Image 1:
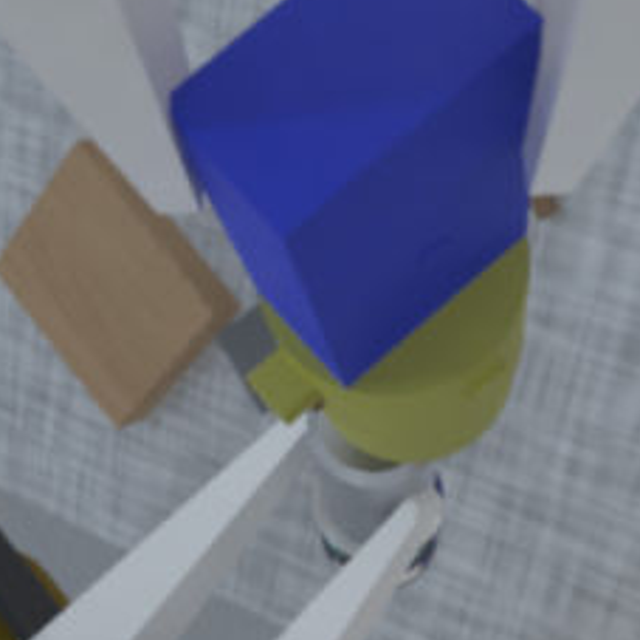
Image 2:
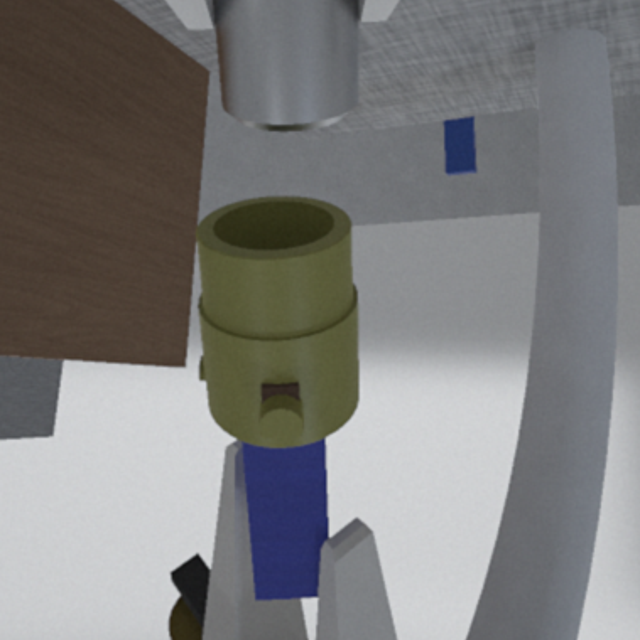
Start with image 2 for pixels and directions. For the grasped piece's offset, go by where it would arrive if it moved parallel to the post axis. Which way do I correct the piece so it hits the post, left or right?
right
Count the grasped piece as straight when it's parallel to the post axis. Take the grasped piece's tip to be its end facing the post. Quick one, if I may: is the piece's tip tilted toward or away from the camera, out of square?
Away
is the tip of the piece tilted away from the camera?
yes
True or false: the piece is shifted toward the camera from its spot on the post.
False
